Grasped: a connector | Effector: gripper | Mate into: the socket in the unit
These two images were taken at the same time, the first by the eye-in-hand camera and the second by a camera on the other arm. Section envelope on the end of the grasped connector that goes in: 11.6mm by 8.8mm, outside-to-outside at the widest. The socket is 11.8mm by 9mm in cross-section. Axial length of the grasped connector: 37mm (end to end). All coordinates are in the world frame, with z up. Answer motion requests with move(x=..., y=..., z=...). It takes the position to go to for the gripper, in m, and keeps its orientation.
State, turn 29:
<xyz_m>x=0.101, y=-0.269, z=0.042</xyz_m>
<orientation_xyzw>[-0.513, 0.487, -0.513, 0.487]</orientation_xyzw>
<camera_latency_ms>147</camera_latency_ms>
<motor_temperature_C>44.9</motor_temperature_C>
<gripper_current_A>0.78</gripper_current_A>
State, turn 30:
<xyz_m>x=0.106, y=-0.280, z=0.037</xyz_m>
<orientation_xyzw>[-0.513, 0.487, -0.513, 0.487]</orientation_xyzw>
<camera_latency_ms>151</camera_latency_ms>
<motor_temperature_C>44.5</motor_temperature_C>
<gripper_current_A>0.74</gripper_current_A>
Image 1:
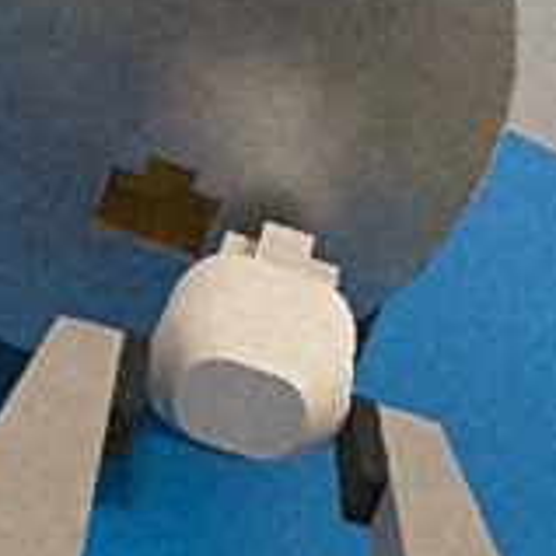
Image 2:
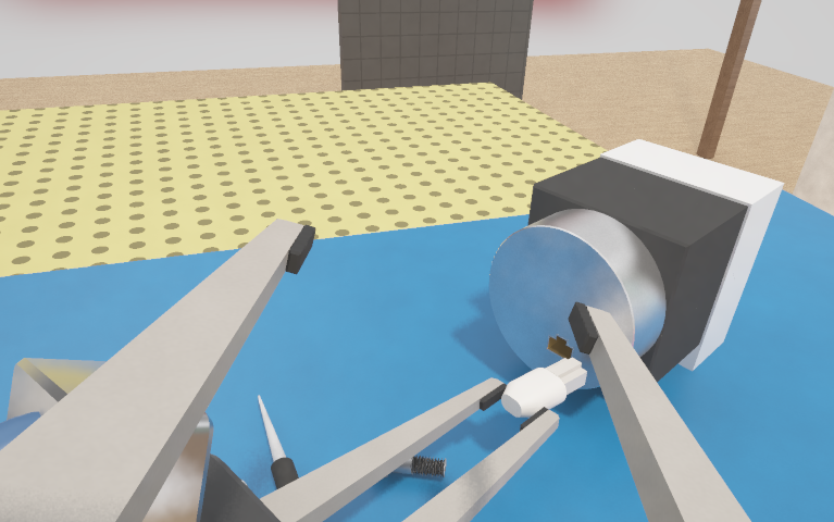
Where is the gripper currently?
x=0.106, y=-0.280, z=0.037
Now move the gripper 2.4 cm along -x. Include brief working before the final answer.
Now at x=0.106, y=-0.280, z=0.037
Move by x=-0.024, y=0.000, z=0.000
x: 0.106 - 0.024 = 0.082
y: -0.280 + 0.000 = -0.280
z: 0.037 + 0.000 = 0.037
So: move(x=0.082, y=-0.280, z=0.037)
